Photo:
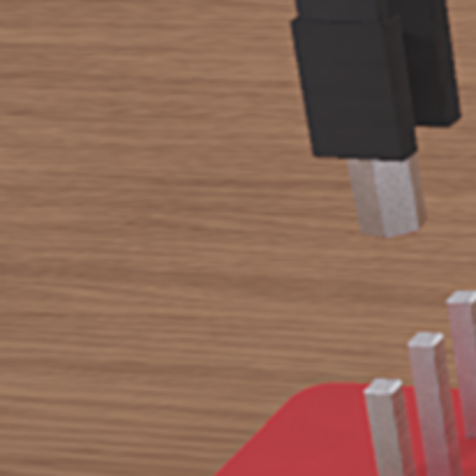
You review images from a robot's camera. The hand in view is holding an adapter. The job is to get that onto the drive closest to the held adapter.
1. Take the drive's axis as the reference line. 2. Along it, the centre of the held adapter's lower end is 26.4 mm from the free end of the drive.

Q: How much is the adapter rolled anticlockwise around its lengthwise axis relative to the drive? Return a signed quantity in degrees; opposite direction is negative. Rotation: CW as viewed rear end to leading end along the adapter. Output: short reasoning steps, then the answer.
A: Across its leading end, its midline runs from x=365, y=228 to x=423, y=225
Matched to the drive, that would run from x=366, y=227 to x=422, y=227
So it's rolled about 9° anticlockwise
=> +9
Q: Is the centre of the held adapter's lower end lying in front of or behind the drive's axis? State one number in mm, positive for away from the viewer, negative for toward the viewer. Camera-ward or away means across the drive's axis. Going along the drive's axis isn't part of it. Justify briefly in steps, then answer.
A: Leading end at x=394, y=227, drive at x=425, y=338
Gap along the axis ≈ 26.4 mm
Pushed straight on, it lands at x=411, y=336
Its miss has a component of 3.1 px away from the viewer
Scale that way ≈ 1.77 px/mm
Offset = 3.1 / 1.77 = 1.8 mm
=> +1.8
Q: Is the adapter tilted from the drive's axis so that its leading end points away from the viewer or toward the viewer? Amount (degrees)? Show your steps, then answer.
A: Leading end at x=394, y=227
10 mm back along its center line: x=386, y=183
If it were straight, that would be at x=387, y=183
The difference has a component of 0.8 px away from the viewer
At about 1.51 px/mm, that's 0.8 / 1.51 = 0.5 mm
Its rear end leans asin(0.5 / 10) = 3° that way, so its leading end points toward the viewer
=> toward, 3 degrees
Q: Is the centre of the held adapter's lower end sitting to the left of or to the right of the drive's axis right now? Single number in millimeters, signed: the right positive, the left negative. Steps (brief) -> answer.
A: Leading end at x=394, y=227, drive at x=425, y=338
Gap along the axis ≈ 26.4 mm
Pushed straight on, it lands at x=411, y=336
Its miss has a component of 13.6 px to the left
Scale that way ≈ 4.47 px/mm
Offset = 13.6 / 4.47 = 3.0 mm
=> -3.0
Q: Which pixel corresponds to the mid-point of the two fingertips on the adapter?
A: x=389, y=137
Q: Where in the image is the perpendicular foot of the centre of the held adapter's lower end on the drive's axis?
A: x=408, y=228
